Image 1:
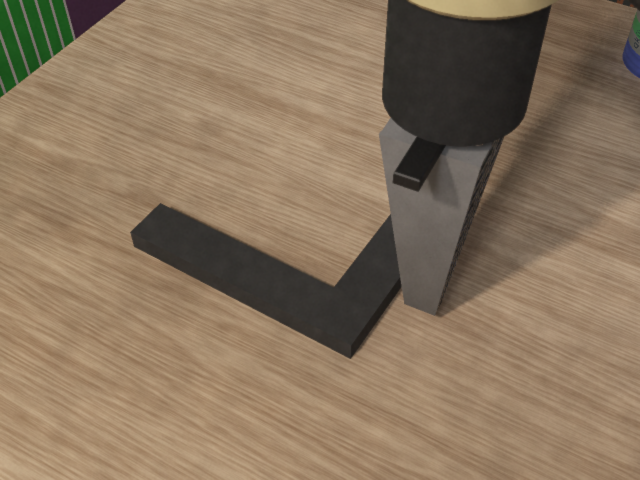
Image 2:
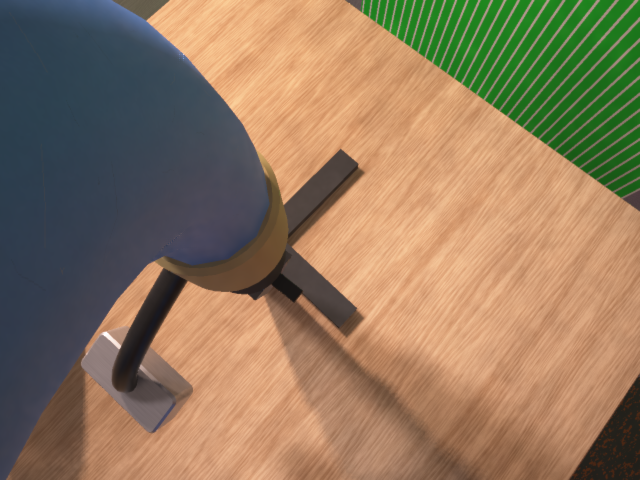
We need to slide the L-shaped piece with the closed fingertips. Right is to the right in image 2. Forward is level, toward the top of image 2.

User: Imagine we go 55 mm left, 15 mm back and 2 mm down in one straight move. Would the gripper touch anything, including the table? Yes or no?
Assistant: No
